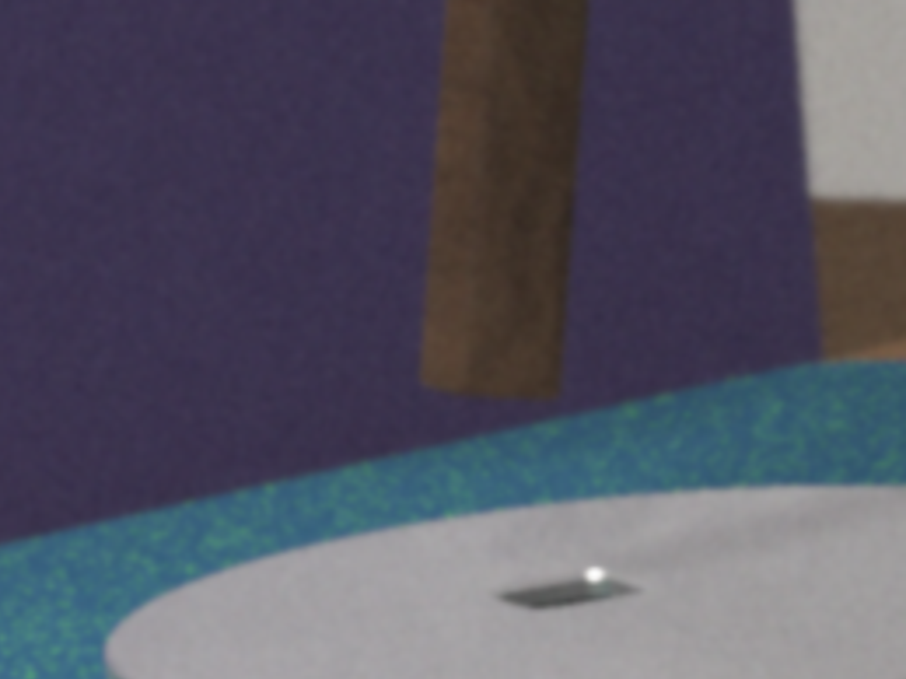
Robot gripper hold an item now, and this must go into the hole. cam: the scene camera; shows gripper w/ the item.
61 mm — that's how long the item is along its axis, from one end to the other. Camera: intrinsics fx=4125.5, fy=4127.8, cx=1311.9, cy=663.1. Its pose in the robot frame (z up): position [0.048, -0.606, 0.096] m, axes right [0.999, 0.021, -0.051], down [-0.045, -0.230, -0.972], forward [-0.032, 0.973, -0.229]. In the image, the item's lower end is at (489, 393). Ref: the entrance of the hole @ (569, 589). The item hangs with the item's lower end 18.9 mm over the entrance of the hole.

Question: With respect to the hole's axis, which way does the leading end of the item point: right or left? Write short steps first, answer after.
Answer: Leading end at (489, 393)
30 mm back along its center line: (514, 52)
If it were straight, that would be at (456, 52)
The difference has a component of 57.5 px right
At about 11.67 px/mm, that's 57.5 / 11.67 = 4.9 mm
Its back end leans asin(4.9 / 30) = 9° that way, so its leading end points left
So: Left
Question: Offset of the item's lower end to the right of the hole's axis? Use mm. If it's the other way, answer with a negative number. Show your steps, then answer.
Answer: Leading end at (489, 393), hole at (569, 589)
Gap along the axis ≈ 18.9 mm
Pushed straight in, it lands at (510, 601)
Its miss has a component of 60.7 px left
Scale that way ≈ 11.3 px/mm
Offset = 60.7 / 11.3 = 5.4 mm
So: -5.4
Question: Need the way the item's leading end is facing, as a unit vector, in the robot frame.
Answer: [-0.14, -0.11, -0.98]
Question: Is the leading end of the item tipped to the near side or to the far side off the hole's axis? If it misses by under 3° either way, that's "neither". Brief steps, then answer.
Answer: If it were straight, the item would be seen about 81° from end-on
It's seen about 86° from end-on
Its back end leans 86 - 81 = 5° to the far side, so its leading end points to the near side
So: Near side
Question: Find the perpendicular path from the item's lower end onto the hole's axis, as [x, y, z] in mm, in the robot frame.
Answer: [4.5, 4.3, 0.0]
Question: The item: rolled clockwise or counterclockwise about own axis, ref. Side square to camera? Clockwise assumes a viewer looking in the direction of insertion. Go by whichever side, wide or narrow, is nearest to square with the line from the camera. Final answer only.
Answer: Counterclockwise
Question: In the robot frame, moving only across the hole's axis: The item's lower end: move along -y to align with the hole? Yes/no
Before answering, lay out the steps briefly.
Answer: Move right ≈ 5.4 mm, along [0.98, 0.22, 0.00]
Move to the far side ≈ 3.2 mm, along [-0.22, 0.98, 0.00]
y: 5.4 × 0.22 + 3.2 × 0.98 = 4.3 mm
So: No
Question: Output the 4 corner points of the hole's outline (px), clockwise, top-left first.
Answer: (482, 590), (600, 569), (657, 587), (537, 609)
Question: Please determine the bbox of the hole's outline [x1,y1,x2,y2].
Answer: [482, 569, 657, 609]
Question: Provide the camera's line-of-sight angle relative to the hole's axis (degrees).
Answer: 79
